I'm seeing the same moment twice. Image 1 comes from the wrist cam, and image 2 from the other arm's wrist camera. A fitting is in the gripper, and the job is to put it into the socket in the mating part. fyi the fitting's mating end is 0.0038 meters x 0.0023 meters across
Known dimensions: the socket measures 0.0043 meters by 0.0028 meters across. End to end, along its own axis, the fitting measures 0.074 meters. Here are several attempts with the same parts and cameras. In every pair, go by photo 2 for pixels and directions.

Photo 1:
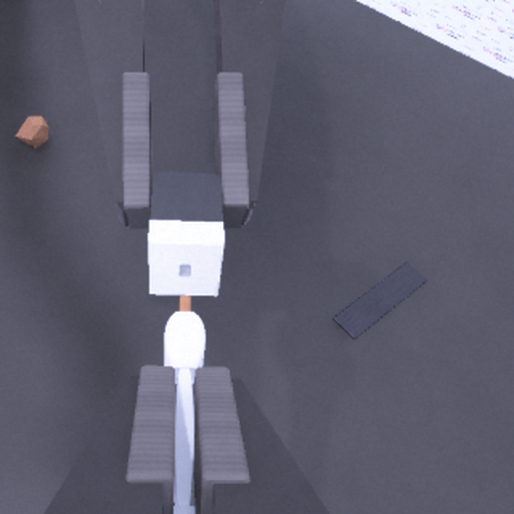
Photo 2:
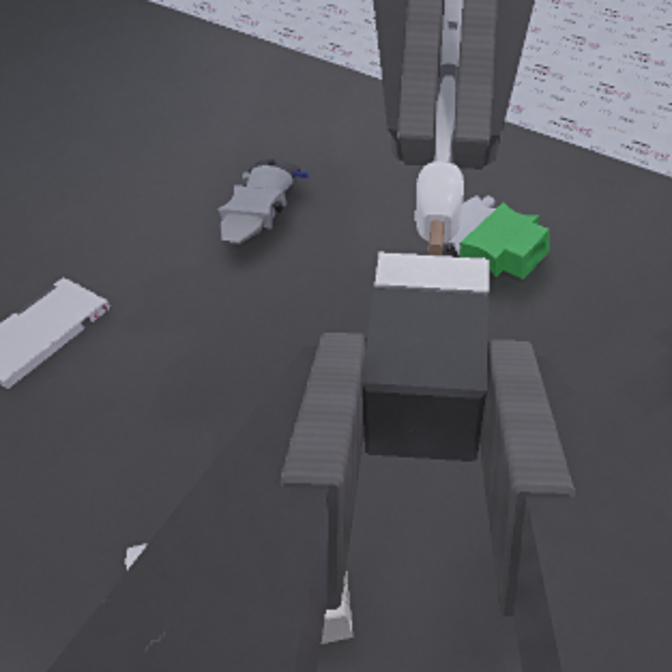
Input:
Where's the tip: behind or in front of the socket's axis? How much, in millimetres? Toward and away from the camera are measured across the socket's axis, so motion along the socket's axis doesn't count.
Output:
0.0 mm
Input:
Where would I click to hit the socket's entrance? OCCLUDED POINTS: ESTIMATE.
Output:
(432, 293)
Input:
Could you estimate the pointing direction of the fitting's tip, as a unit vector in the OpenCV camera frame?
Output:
[-0.06, 0.73, -0.68]

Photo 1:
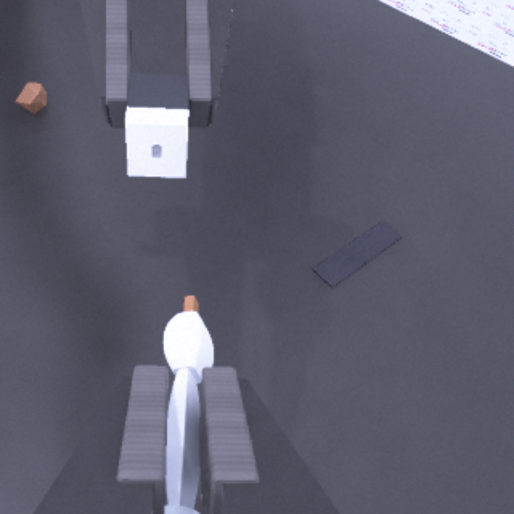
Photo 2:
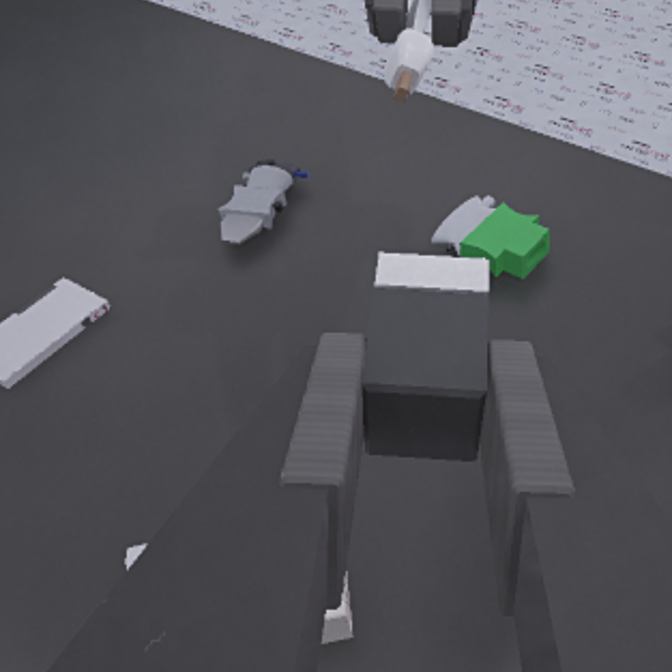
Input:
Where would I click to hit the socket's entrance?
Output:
(432, 293)
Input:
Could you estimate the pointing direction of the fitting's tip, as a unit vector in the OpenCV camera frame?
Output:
[-0.10, 0.72, -0.68]

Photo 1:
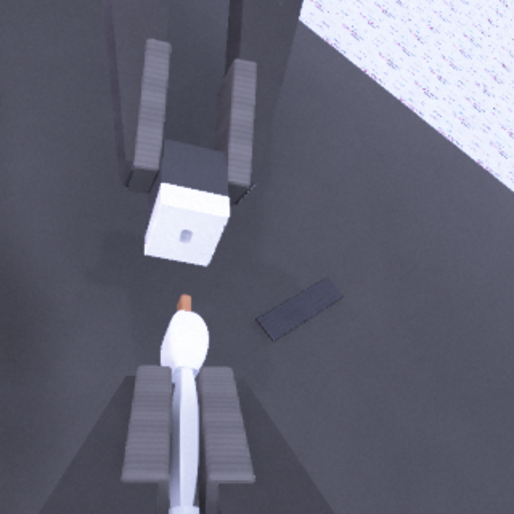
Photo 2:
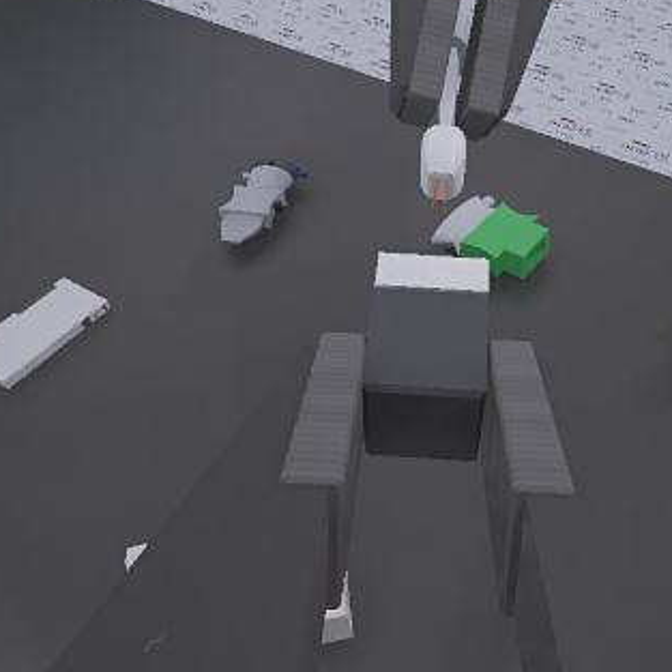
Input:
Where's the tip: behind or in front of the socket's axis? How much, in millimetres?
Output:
0.0 mm
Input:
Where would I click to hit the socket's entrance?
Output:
(432, 293)
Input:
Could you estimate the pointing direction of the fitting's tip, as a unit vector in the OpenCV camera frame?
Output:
[-0.06, 0.73, -0.69]
